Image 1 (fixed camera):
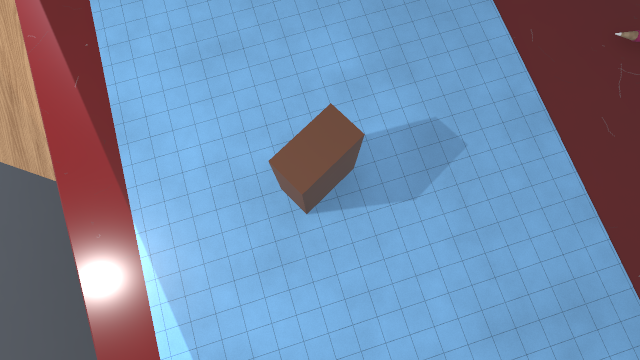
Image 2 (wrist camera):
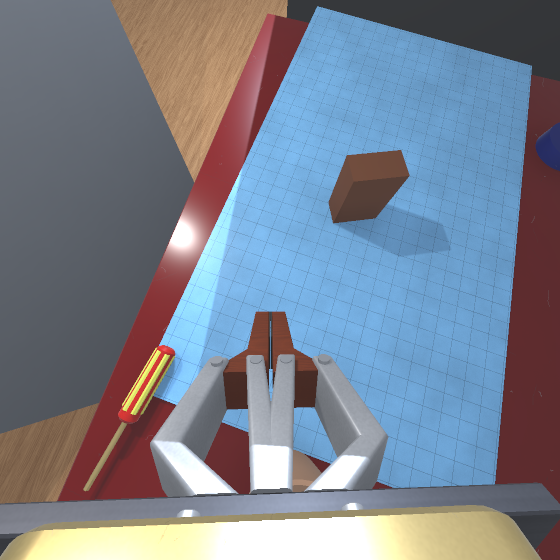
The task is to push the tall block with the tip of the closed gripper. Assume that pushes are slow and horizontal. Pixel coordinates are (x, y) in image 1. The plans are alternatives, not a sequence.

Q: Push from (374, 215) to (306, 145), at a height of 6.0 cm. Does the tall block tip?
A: Yes

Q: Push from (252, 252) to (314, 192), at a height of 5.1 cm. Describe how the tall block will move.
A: It slides, and turns counterclockwise by about 10° (seen from above).

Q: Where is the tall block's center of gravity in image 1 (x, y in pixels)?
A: (317, 165)
